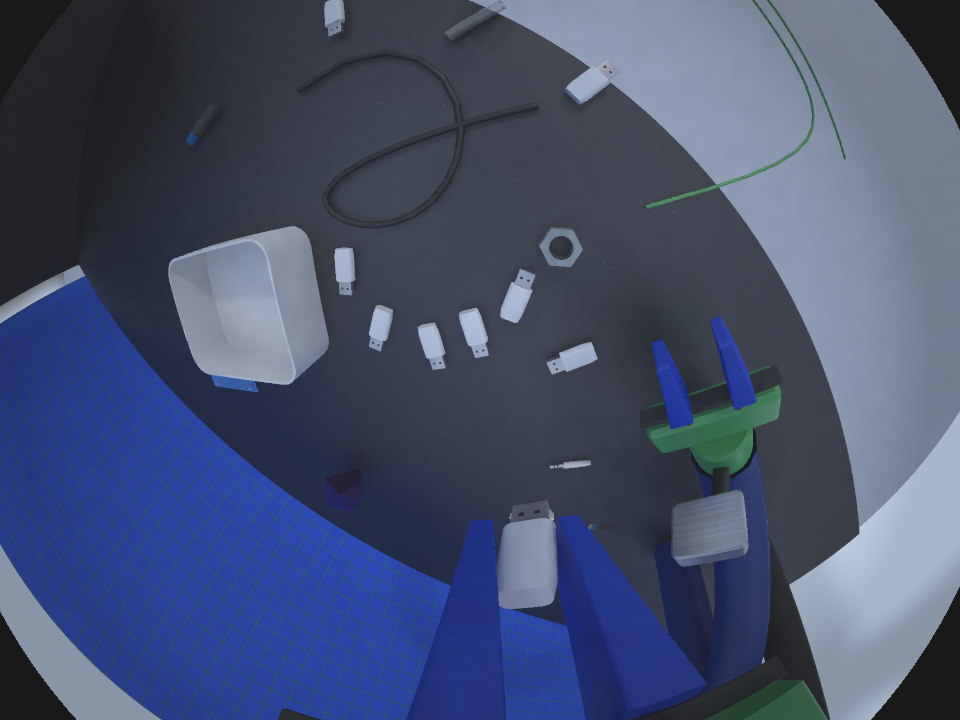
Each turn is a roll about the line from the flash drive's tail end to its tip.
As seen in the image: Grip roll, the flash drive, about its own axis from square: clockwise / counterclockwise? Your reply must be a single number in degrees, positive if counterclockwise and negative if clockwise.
17

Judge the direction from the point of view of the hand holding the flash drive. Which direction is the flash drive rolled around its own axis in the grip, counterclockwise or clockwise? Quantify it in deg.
Counterclockwise, 17°

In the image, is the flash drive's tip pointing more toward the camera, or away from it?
Away

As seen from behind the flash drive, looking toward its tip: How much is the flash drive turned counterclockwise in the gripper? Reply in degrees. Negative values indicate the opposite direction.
17

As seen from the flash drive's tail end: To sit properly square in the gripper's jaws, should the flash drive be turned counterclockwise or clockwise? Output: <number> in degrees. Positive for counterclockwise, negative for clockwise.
-17
